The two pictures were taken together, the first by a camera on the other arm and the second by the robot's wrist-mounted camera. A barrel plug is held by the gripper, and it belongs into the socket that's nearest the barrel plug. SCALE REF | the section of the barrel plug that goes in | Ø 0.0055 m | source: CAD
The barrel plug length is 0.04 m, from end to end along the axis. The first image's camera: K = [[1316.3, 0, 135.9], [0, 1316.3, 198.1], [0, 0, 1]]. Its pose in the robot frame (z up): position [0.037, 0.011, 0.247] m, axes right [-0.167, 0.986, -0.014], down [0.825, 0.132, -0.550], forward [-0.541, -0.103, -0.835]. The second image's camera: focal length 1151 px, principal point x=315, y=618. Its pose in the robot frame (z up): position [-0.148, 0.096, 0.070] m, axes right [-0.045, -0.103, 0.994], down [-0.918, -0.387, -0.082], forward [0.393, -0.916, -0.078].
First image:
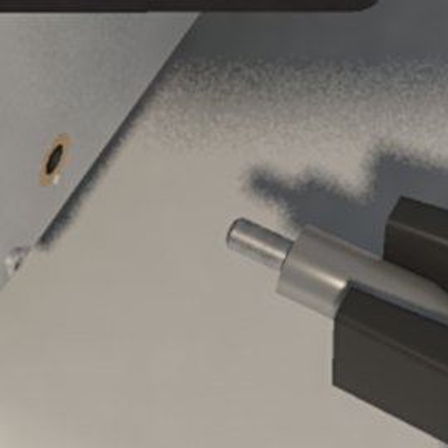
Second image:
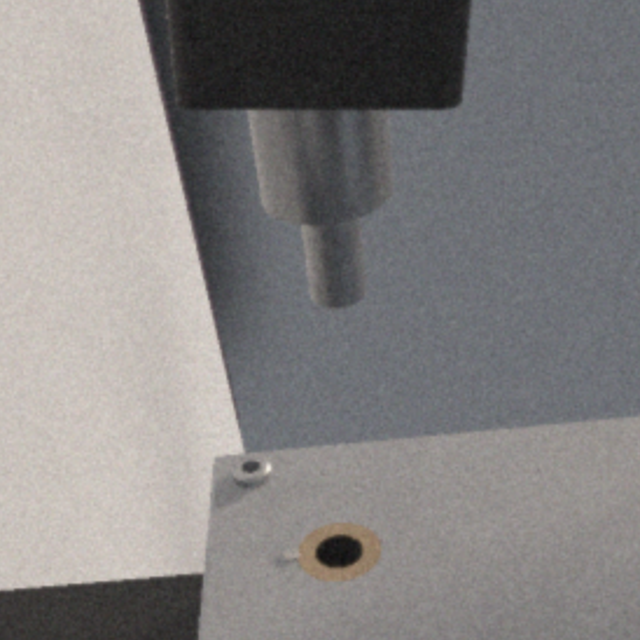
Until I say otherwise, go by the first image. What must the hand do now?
Move the barrel plug 1.7 mm down in the image and 2.8 mm away from the camera. Then slide it straight in.
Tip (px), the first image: x=231, y=230
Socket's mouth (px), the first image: x=54, y=159
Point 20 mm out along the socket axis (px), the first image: x=156, y=207
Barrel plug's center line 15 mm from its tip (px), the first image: x=315, y=269
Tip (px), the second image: x=339, y=299
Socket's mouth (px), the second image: x=339, y=551
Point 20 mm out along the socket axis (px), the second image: x=320, y=415
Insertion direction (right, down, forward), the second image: [0.11, 0.68, 0.73]
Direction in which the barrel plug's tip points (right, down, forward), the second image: [0.11, 0.68, 0.73]
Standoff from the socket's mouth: 33.7 mm
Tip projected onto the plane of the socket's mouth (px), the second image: x=366, y=549
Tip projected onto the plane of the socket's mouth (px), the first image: x=53, y=147
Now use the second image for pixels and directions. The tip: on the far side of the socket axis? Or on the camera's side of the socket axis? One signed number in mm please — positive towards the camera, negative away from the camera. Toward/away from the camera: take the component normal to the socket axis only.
0.3
